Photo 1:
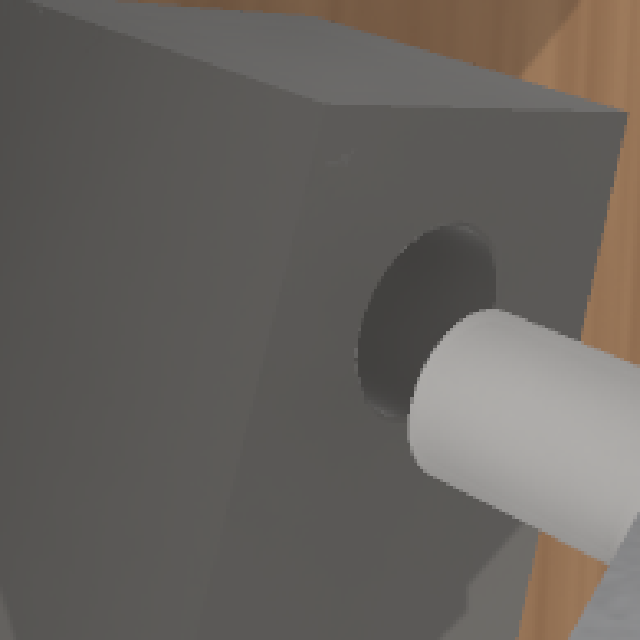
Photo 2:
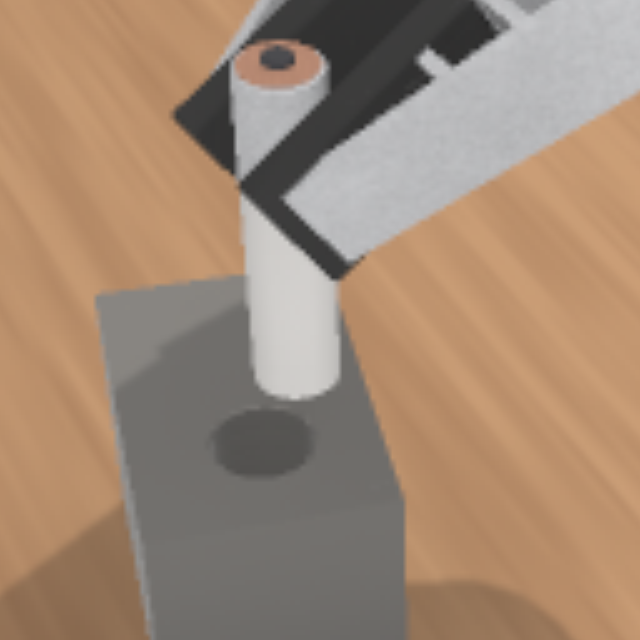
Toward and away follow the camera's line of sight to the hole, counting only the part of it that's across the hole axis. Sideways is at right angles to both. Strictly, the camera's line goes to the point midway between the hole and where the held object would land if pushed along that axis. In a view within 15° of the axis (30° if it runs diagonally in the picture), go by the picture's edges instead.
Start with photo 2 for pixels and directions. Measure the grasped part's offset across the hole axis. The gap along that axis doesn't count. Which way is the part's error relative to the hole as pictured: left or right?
Right

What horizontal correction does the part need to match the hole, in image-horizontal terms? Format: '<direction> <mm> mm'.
left 4.8 mm

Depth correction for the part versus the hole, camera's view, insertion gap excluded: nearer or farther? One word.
nearer

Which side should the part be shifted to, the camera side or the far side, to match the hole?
The camera side, 2.1 mm.

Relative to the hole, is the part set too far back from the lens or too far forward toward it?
Too far back from the lens, 2.1 mm.
